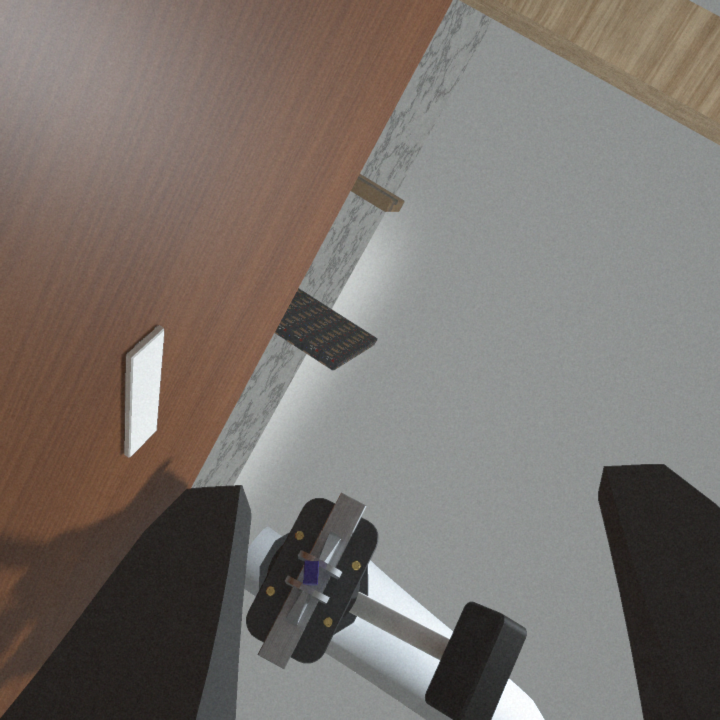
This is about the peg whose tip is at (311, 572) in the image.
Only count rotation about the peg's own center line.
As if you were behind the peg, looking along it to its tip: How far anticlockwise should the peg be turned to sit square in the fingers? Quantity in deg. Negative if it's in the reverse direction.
25
